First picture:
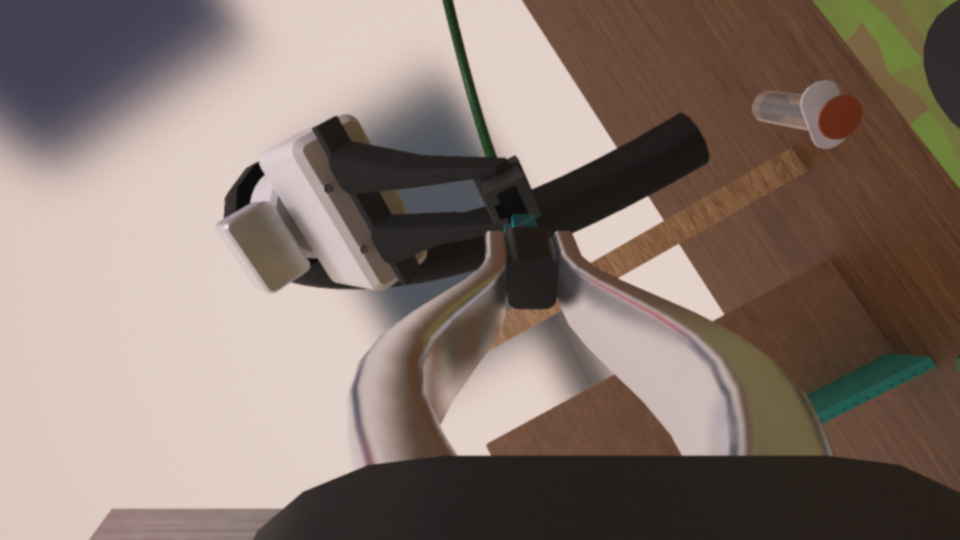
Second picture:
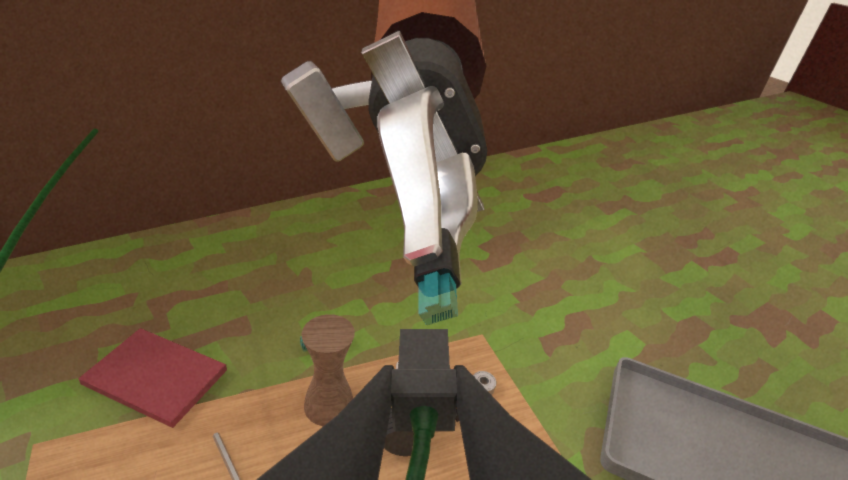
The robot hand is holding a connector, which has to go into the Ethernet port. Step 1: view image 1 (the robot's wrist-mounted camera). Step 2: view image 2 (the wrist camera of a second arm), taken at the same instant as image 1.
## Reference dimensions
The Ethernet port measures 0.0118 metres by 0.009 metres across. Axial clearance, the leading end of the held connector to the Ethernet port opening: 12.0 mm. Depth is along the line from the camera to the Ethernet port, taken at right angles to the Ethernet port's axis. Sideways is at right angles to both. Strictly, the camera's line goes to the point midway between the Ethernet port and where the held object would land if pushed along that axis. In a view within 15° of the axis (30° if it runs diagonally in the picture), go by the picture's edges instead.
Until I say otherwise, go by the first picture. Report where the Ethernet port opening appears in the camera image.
(513, 206)
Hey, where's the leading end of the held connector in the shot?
(522, 231)
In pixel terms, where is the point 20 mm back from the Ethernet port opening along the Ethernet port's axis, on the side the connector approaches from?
(523, 225)
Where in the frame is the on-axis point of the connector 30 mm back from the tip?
(530, 273)
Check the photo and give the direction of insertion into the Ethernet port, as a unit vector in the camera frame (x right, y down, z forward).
[-0.08, -0.37, 0.93]
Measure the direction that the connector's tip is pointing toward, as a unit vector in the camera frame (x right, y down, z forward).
[0.00, -0.40, 0.92]
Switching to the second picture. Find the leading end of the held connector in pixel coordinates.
(438, 315)
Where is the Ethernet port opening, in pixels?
(423, 344)
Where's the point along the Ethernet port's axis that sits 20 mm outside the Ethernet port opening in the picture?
(423, 301)
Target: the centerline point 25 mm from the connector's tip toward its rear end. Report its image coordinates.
(436, 263)
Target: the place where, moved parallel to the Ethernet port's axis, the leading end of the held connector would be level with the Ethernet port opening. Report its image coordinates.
(439, 342)
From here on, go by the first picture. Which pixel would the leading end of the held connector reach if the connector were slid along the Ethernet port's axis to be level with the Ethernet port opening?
(516, 220)
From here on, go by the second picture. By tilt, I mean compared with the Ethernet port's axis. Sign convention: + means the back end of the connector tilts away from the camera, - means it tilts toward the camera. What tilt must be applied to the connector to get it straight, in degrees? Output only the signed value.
+5
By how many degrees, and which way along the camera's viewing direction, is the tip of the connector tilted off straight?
5° away from the camera
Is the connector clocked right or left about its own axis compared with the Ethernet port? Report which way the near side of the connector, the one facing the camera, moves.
Left
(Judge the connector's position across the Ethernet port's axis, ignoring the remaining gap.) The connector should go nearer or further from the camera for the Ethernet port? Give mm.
Further, 0.9 mm.
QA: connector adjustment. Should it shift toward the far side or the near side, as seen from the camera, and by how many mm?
Far side, 0.9 mm
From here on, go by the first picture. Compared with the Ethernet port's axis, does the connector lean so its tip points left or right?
Right
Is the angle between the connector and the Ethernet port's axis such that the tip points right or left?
Right
